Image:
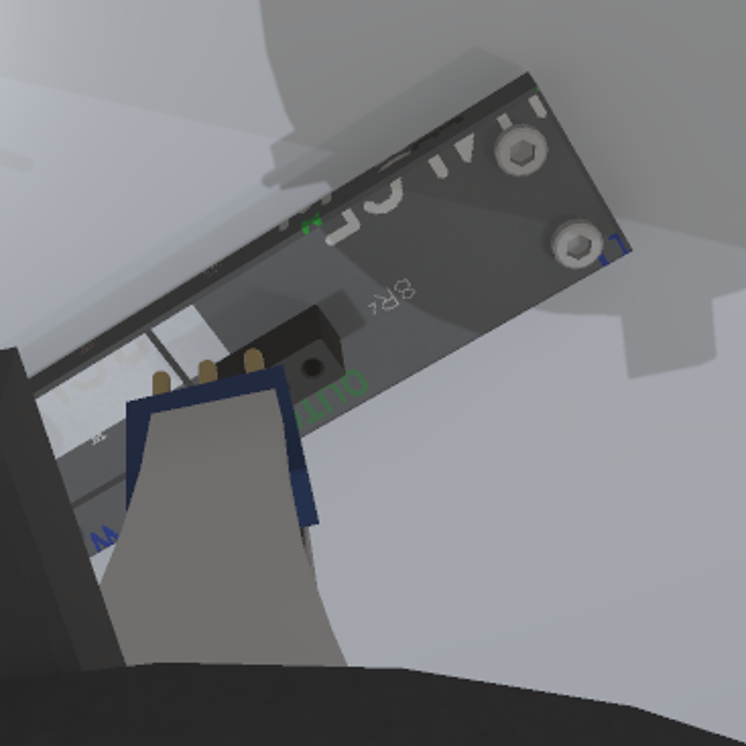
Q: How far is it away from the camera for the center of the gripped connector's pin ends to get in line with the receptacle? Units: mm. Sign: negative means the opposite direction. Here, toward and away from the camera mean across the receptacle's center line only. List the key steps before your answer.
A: Tip at (206,367), receptacle at (278,388)
Gap along the axis ≈ 20.2 mm
Pushed straight in, it lands at (209,288)
Its miss has a component of 100.8 px closer to the camera
Scale that way ≈ 7.28 px/mm
Offset = 100.8 / 7.28 = 13.8 mm
Answer: 13.8

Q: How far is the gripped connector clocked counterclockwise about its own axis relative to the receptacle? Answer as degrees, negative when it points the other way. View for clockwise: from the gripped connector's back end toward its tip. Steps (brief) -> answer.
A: Across its tip, its midline runs from (152,380) to (261,354)
Matched to the receptacle, that would run from (161,396) to (253,338)
So it's rolled about 21° clockwise
Answer: -21

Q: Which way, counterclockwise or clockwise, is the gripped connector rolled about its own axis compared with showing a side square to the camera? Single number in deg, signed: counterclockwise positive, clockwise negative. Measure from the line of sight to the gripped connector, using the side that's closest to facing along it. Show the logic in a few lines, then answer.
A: Across its tip, its midline runs from (152,380) to (261,354)
Square to the camera, that would run from (151,374) to (262,361)
So it's rolled about 8° counterclockwise
Answer: 8
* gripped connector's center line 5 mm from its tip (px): (209,389)
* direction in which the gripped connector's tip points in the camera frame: [-0.06, -0.45, 0.89]
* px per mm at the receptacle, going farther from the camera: 7.0
